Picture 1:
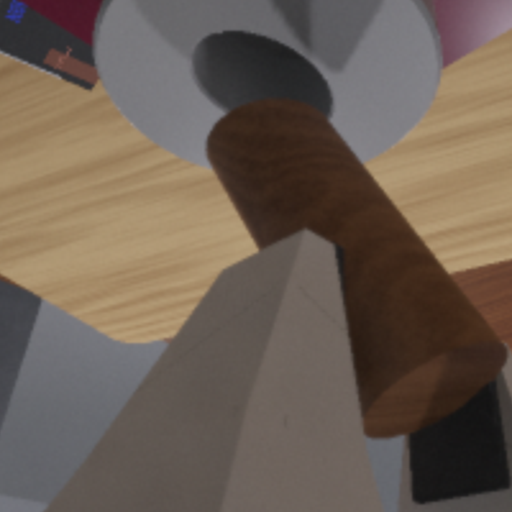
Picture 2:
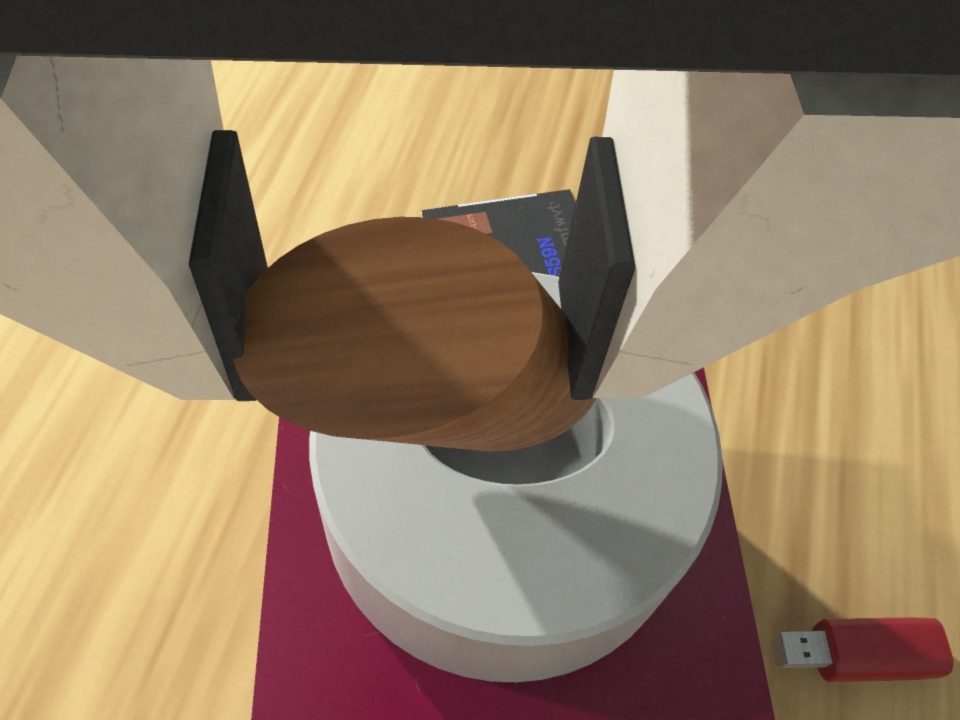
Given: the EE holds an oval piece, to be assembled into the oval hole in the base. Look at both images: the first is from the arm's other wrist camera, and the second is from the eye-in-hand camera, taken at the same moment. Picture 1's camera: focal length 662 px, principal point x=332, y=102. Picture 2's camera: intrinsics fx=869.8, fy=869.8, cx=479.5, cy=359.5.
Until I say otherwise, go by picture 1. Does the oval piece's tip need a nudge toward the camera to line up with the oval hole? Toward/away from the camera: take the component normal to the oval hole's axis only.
yes
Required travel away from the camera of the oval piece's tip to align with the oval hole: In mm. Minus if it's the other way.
-2.2
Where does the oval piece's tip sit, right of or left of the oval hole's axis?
right
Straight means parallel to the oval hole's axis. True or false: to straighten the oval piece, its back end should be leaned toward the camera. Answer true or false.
false
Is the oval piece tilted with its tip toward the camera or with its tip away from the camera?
It's tilted 6.6° with its tip away from the camera.
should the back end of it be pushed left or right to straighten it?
left
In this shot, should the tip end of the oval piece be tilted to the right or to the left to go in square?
It should be tilted to the right.
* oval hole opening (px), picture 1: x=264, y=86
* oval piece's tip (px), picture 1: x=274, y=145
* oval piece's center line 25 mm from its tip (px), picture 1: x=337, y=238
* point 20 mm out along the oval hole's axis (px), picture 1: x=256, y=161
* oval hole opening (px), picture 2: x=515, y=420
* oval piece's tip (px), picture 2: x=499, y=381
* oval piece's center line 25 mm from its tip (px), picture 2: x=459, y=363
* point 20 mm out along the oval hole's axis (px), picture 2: x=527, y=360
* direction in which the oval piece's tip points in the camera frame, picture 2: [0.24, 0.12, 0.96]
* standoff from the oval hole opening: 14.0 mm
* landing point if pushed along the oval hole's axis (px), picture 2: x=493, y=422
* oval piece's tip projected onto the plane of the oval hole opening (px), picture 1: x=278, y=94
